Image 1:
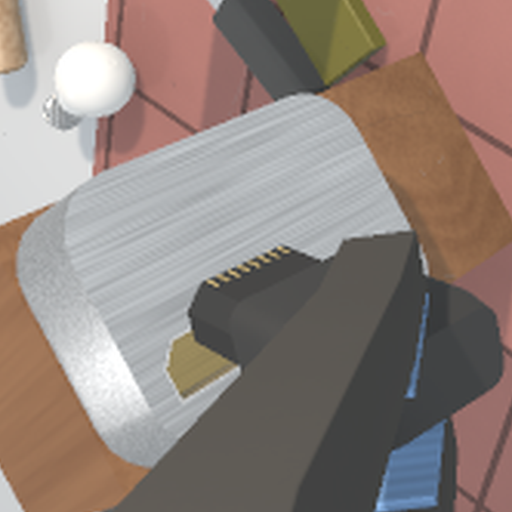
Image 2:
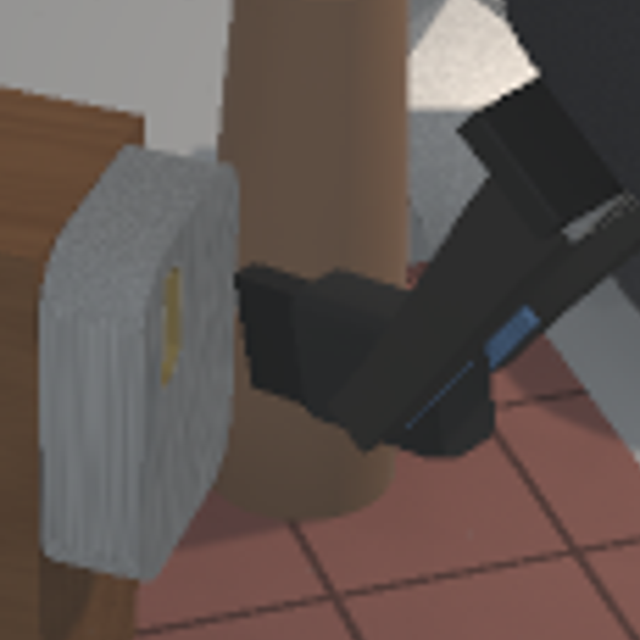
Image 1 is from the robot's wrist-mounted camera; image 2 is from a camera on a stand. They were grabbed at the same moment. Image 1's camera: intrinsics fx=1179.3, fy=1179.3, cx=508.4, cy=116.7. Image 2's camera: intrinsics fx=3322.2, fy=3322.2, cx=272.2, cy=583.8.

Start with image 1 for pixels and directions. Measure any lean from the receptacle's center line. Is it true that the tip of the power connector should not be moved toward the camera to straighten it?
No

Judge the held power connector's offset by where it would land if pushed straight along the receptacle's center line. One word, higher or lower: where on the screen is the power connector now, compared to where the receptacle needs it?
higher

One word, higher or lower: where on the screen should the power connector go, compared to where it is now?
lower

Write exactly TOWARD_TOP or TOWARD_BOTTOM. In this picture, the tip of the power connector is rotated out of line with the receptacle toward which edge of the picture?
TOWARD_TOP

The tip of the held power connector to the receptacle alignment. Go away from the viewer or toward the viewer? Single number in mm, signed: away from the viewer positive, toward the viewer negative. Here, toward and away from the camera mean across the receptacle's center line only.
0.0
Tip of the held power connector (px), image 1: (247, 287)
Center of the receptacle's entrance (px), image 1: (221, 344)
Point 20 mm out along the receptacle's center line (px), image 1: (284, 314)
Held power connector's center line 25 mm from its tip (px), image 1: (333, 327)
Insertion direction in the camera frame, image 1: [-0.68, 0.37, 0.64]
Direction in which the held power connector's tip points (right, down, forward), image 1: [-0.68, -0.14, 0.72]
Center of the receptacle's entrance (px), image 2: (172, 322)
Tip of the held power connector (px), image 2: (259, 320)
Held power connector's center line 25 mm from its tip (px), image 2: (357, 354)
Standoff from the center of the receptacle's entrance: 14.1 mm
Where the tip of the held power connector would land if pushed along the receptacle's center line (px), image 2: (185, 304)
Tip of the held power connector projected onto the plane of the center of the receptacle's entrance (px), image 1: (204, 309)
